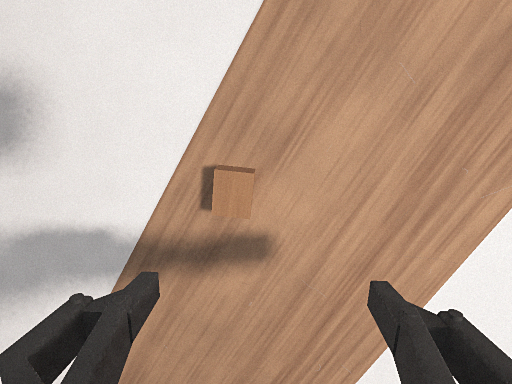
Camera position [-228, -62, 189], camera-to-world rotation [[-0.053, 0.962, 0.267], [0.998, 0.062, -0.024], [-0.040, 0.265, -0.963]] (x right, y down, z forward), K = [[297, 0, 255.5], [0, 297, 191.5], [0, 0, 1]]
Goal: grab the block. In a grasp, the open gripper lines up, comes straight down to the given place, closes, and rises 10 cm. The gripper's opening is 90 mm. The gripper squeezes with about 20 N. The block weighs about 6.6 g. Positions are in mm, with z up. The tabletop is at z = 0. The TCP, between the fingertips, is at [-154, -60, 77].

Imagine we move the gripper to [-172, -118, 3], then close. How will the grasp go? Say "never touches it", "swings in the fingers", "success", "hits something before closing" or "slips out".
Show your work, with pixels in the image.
Open fingertips: [110, 191] and [246, 195]
Their height above the table: 3 mm
Way in: a finger hits the block at [252, 191].
Answer: hits something before closing

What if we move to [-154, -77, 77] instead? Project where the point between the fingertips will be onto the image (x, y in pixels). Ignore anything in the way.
[223, 286]

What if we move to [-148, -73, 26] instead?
[241, 247]
